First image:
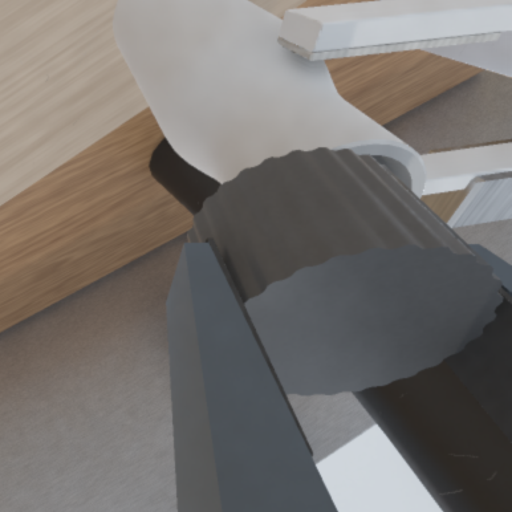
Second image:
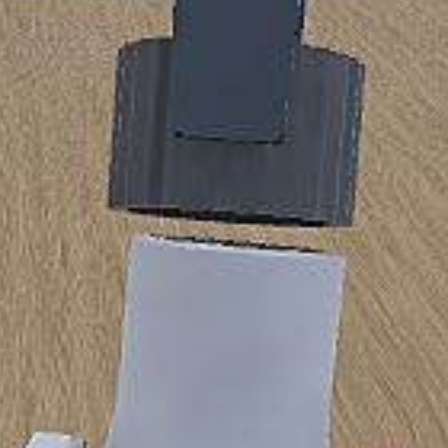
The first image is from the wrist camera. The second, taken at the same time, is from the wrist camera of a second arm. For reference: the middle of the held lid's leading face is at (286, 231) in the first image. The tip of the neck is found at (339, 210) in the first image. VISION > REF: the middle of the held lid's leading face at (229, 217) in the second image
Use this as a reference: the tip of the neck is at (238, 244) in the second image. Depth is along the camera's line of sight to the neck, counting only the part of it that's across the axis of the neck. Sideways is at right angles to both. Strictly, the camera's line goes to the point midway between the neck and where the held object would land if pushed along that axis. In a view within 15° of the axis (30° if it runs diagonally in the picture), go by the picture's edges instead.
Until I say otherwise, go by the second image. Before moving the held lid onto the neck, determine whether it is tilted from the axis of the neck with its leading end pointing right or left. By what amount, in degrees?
1.2 degrees right
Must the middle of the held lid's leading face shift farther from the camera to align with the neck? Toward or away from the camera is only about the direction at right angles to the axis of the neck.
No
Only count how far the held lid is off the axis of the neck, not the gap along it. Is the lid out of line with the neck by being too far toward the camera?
No
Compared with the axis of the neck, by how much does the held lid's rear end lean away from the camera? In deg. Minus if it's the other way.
3.5
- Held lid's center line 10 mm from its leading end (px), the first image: (313, 277)
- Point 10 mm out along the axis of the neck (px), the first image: (377, 251)
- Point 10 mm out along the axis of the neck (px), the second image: (246, 160)
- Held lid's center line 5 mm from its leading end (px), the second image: (232, 178)
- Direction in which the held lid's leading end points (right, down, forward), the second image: [-0.07, 1.00, 0.06]
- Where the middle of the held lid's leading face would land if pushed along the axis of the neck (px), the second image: (227, 240)
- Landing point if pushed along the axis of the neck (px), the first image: (278, 220)
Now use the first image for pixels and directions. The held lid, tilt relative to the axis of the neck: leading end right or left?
Right
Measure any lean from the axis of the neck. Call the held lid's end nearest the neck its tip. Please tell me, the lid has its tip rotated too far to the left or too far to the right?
Too far to the right.
